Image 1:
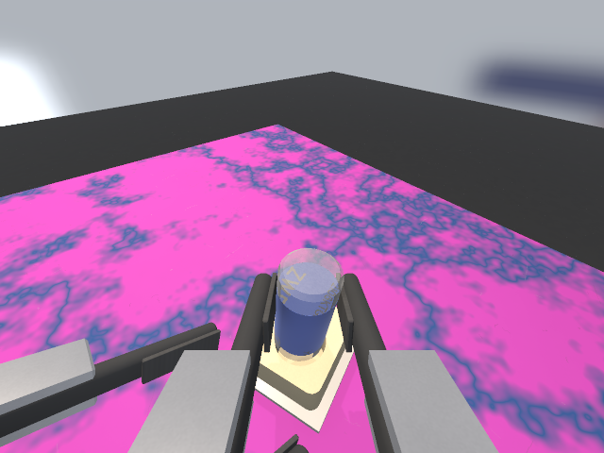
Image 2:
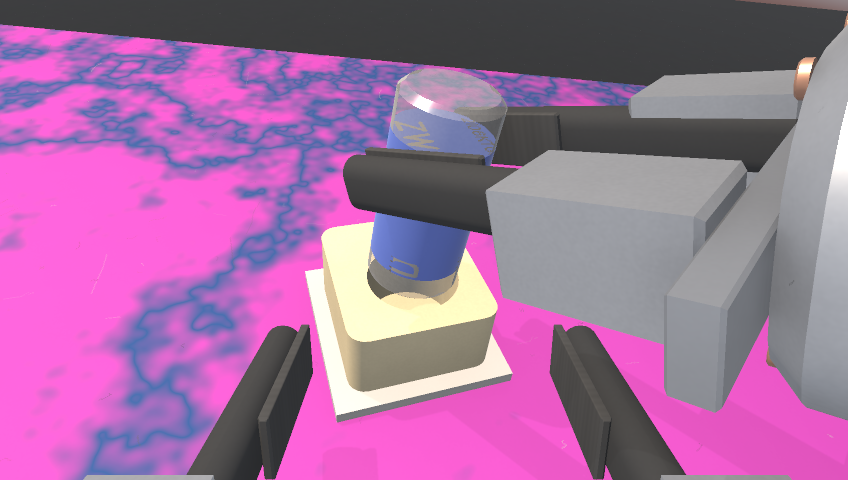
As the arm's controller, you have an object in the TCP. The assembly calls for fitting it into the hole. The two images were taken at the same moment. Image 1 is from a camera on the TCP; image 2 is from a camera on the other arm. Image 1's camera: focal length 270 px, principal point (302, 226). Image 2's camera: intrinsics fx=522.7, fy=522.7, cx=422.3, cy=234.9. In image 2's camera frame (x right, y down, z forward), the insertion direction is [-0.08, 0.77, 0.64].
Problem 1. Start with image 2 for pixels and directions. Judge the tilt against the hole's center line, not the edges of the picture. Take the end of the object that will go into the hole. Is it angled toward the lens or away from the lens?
Toward the lens
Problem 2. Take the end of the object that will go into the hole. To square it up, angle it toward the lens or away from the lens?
Away from the lens
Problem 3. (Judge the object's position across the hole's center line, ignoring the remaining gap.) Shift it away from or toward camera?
Away
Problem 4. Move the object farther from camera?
Yes
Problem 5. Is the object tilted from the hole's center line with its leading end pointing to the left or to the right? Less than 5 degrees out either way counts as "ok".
left
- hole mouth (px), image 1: (300, 339)
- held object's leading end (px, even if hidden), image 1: (298, 336)
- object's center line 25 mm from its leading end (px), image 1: (303, 313)
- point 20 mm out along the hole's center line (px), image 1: (300, 319)
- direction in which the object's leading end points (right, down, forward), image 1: [-0.10, 0.73, 0.67]
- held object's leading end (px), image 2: (411, 271)
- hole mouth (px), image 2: (413, 276)
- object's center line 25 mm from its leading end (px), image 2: (426, 205)
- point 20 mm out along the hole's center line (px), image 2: (417, 226)
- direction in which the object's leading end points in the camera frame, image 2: [-0.19, 0.78, 0.60]
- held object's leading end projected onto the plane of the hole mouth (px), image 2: (410, 277)
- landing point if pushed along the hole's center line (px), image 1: (298, 339)
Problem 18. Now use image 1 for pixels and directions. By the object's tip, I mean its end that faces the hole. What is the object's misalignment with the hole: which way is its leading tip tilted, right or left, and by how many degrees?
Left, 6 degrees
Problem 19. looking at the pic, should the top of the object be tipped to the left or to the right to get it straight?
left
